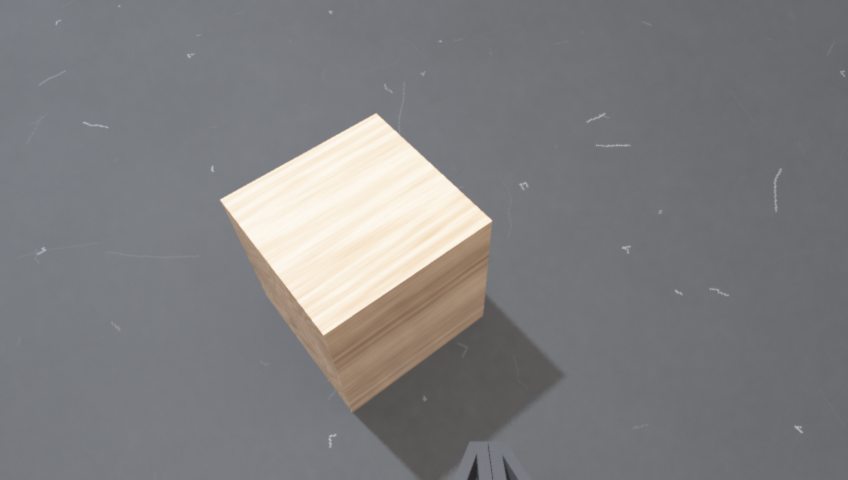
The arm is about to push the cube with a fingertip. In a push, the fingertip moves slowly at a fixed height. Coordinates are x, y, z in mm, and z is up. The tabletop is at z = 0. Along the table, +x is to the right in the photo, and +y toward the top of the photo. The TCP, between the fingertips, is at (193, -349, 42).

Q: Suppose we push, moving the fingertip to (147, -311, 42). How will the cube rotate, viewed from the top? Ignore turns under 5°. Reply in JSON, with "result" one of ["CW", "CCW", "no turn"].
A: {"result": "CW"}

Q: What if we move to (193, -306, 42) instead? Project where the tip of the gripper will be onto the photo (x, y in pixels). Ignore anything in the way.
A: (478, 301)
